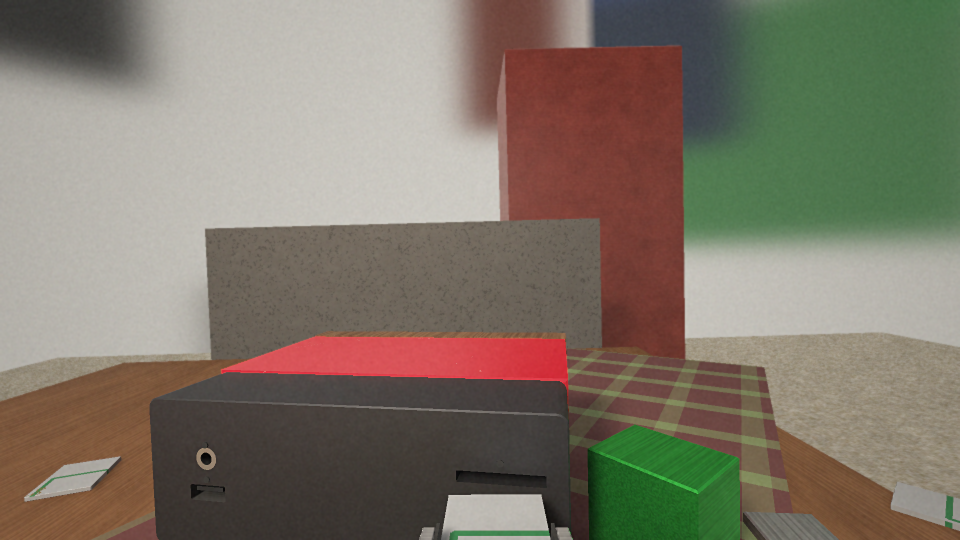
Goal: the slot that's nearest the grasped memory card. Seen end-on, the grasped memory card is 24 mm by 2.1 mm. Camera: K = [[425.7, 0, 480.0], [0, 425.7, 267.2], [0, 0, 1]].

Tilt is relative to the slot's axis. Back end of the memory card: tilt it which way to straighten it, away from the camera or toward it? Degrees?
Away from the camera, 3°

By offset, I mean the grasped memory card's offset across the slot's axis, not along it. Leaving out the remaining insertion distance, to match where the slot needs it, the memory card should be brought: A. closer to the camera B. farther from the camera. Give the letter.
A

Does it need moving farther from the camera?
No.

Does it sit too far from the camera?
Yes.

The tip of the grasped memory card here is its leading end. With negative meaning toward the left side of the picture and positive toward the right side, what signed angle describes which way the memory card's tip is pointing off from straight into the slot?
-8°

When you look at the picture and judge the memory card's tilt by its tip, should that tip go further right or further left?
The tip should go further right.
